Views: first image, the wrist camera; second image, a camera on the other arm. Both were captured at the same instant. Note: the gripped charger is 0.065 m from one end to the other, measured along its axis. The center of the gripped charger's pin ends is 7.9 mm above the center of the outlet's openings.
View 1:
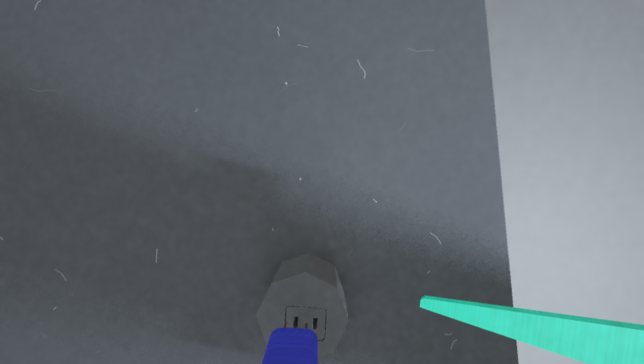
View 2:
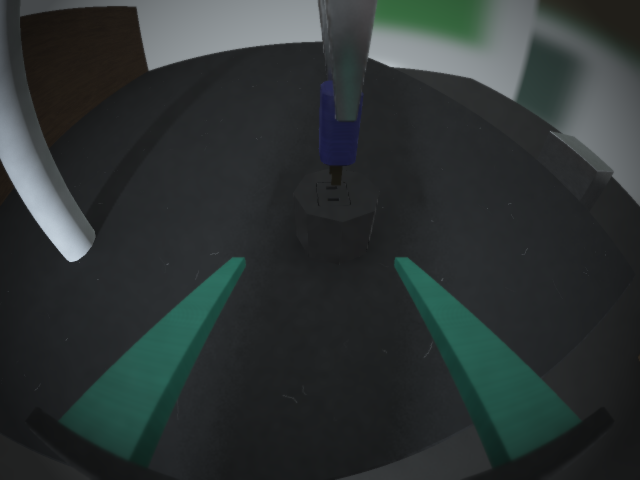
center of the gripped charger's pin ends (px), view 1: [296, 327]
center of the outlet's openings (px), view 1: [305, 323]
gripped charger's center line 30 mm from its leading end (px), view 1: [291, 359]
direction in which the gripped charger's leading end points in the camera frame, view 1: [-0.02, 0.00, 1.00]
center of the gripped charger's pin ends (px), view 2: [334, 179]
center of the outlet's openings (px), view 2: [332, 193]
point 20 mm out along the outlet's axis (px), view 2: [333, 168]
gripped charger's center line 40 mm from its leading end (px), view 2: [338, 126]
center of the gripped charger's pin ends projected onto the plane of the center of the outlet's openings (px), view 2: [334, 188]
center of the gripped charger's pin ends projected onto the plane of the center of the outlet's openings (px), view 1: [297, 320]
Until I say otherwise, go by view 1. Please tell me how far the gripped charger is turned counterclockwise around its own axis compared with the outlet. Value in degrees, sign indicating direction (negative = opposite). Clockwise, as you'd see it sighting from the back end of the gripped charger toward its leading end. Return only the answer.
0
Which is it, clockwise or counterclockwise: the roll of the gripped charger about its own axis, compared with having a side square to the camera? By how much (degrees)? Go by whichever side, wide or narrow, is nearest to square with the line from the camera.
counterclockwise, 5°
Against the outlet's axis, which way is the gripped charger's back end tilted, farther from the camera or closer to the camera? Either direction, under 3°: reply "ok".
ok
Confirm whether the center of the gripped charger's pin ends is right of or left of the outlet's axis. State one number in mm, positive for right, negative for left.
-5
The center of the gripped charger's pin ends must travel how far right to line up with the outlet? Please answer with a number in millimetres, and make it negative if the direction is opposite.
+5
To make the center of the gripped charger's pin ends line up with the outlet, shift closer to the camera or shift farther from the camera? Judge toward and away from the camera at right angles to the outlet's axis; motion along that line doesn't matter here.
farther
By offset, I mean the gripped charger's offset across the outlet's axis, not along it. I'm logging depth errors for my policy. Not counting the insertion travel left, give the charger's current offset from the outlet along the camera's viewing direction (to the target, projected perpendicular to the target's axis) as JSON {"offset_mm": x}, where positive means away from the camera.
{"offset_mm": -1}
